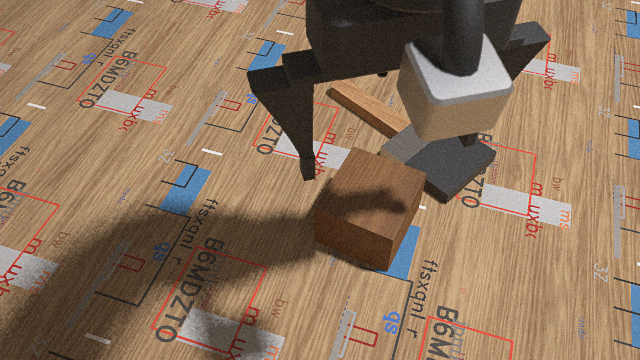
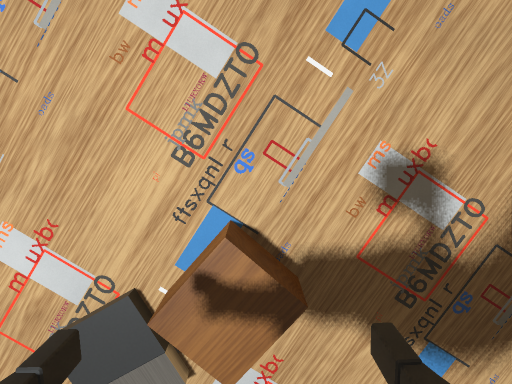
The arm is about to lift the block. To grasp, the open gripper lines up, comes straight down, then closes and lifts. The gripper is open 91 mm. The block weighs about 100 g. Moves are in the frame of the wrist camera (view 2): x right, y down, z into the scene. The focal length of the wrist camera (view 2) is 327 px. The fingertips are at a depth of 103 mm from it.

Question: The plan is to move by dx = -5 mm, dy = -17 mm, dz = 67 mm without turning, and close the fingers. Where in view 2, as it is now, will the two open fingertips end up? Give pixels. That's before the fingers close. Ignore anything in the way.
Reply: (139, 250) and (315, 247)

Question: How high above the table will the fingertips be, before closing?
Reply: 47 mm

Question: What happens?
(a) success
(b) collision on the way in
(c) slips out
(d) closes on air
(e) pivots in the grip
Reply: d

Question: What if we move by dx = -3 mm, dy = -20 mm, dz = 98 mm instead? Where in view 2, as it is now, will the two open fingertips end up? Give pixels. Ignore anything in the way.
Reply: (161, 236) and (310, 234)

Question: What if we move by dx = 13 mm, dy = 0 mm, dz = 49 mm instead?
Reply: (165, 295) and (360, 291)

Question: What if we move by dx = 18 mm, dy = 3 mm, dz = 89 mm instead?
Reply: (193, 278) and (348, 275)

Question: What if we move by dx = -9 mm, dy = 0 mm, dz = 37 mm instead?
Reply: (107, 304) and (319, 299)

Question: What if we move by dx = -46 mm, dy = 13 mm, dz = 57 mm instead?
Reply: (48, 316) and (234, 312)

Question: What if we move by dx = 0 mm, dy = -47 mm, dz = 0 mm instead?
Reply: (81, 196) and (370, 190)
